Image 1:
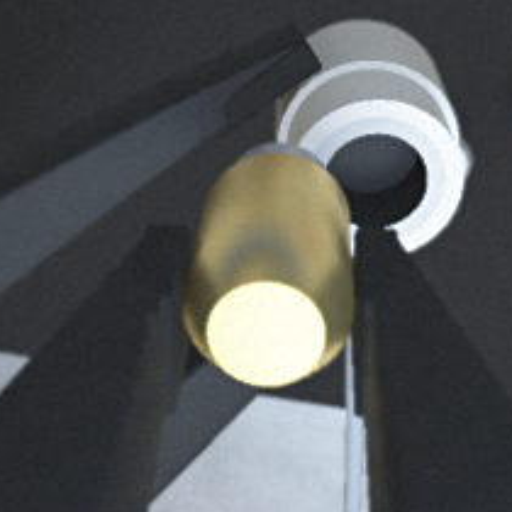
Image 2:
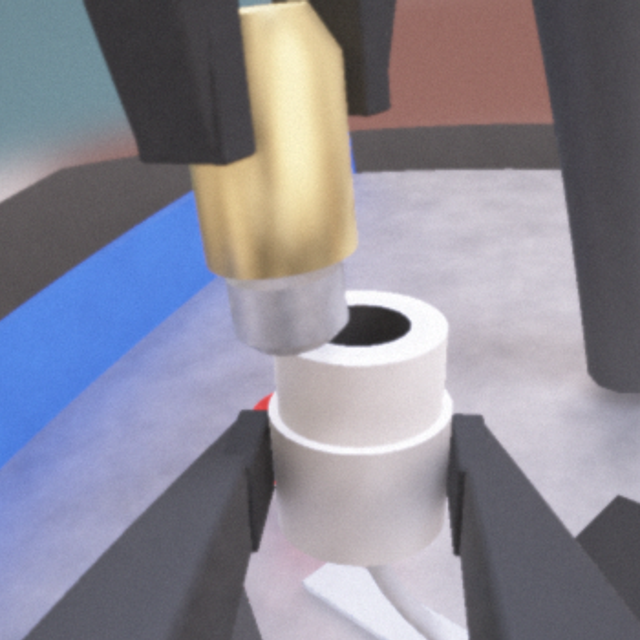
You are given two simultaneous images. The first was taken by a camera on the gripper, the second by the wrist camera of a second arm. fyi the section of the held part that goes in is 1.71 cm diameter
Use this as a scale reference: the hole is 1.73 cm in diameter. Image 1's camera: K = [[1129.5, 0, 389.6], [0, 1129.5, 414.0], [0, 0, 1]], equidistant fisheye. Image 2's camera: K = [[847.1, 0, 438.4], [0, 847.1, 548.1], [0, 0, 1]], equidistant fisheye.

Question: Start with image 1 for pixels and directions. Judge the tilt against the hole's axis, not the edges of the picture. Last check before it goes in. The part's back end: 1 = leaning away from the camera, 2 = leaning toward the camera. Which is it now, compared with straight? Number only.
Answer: 2
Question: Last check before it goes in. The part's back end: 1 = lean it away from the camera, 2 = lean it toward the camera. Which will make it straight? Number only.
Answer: 1
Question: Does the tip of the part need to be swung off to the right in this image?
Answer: No.
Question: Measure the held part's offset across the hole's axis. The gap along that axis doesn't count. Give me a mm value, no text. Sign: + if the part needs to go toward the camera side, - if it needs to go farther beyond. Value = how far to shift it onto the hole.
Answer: -2.7
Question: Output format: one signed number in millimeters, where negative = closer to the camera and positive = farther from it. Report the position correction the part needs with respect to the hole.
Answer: 2.7
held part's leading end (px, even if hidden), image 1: (280, 187)
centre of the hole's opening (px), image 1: (375, 181)
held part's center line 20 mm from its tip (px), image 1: (275, 238)
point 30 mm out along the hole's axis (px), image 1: (394, 272)
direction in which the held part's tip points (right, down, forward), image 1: [-0.05, -0.54, 0.84]
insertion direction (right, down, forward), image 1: [-0.10, -0.60, 0.79]
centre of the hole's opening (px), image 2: (359, 324)
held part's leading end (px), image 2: (293, 337)
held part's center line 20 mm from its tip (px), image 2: (276, 211)
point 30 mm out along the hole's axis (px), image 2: (360, 146)
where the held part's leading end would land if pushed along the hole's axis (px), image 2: (294, 359)
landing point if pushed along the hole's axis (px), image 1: (279, 178)
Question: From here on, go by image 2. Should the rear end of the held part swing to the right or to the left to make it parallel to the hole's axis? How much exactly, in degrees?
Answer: 5° right
